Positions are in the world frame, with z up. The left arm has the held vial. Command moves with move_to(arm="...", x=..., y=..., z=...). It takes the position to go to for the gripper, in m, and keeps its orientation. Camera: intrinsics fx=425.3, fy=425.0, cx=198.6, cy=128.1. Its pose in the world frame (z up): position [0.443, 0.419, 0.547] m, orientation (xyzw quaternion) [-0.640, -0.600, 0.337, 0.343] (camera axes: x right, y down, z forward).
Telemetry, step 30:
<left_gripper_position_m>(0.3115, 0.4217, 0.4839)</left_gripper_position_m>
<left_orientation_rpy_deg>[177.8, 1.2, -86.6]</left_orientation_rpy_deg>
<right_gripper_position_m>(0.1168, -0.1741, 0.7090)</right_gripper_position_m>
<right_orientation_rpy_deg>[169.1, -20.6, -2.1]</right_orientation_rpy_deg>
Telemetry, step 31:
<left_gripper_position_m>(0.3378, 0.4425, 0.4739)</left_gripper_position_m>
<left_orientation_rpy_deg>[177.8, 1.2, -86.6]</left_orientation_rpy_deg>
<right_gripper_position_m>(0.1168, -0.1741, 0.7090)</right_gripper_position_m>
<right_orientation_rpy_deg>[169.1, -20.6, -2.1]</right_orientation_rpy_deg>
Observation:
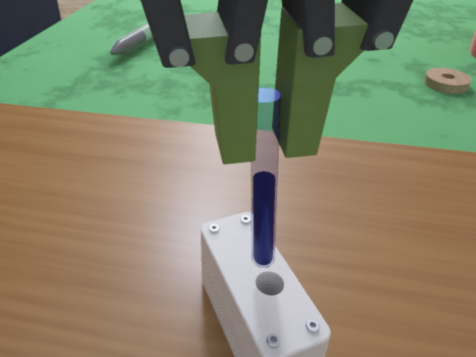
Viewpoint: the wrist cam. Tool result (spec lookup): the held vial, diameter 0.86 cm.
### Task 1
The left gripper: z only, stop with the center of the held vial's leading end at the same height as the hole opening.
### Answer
move_to(arm="left", x=0.3378, y=0.4425, z=0.4656)
